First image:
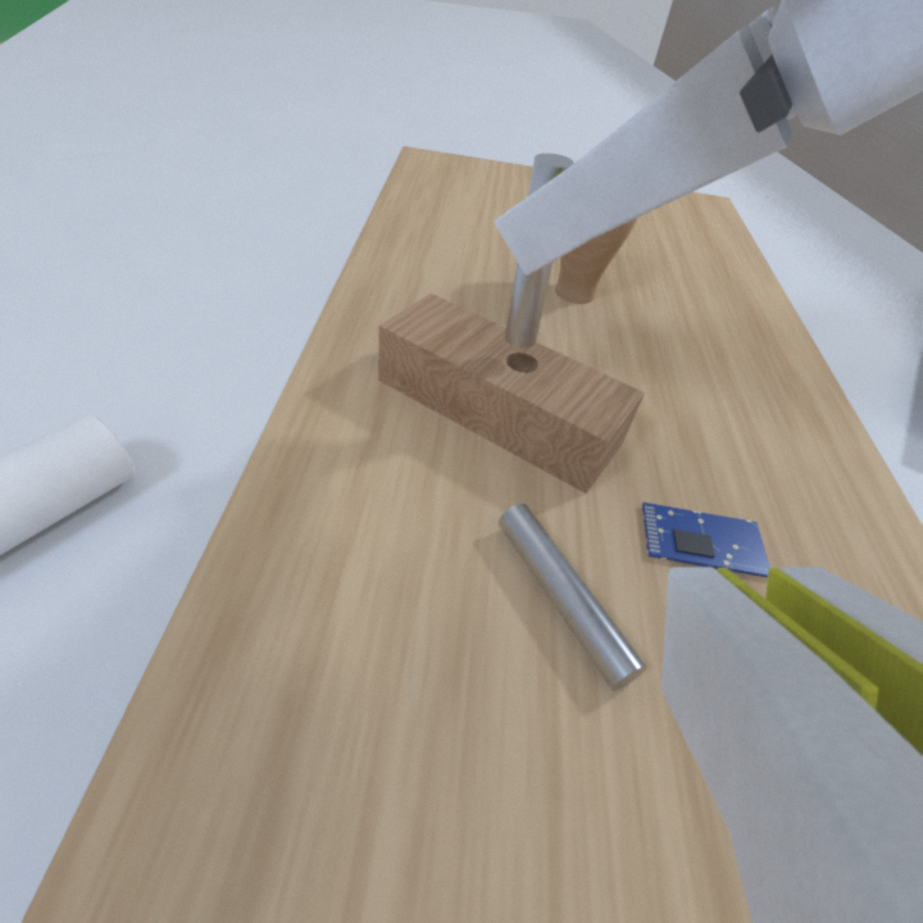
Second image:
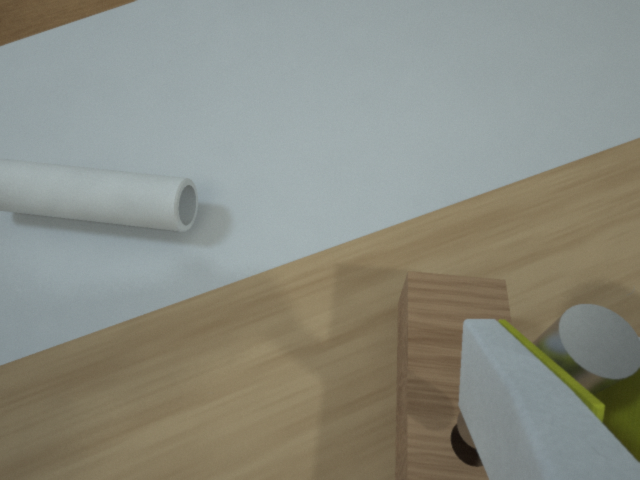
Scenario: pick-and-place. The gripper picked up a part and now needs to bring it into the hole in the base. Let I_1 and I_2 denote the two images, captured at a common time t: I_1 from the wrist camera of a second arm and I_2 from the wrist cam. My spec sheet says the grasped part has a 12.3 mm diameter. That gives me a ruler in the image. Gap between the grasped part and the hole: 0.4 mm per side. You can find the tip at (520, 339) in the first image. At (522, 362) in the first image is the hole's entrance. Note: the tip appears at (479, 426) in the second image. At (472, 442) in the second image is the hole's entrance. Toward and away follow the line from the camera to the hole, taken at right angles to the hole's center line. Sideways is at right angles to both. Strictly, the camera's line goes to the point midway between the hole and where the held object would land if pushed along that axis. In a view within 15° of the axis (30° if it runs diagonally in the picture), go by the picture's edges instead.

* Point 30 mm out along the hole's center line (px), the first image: (538, 294)
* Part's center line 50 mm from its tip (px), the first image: (545, 207)
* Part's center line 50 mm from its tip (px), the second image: (558, 369)
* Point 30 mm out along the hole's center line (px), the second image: (508, 423)
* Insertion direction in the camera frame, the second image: [0.00, 0.54, 0.84]
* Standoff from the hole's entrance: 10 mm
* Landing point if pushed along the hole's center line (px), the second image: (468, 432)
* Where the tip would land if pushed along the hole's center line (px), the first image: (515, 360)
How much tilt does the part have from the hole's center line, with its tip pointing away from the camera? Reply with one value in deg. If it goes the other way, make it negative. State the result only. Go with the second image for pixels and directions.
-1
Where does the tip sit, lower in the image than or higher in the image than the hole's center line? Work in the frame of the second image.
Higher
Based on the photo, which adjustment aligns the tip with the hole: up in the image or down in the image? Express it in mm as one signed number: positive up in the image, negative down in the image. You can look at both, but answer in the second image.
-3
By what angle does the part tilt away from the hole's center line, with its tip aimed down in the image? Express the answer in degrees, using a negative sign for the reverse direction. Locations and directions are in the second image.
2
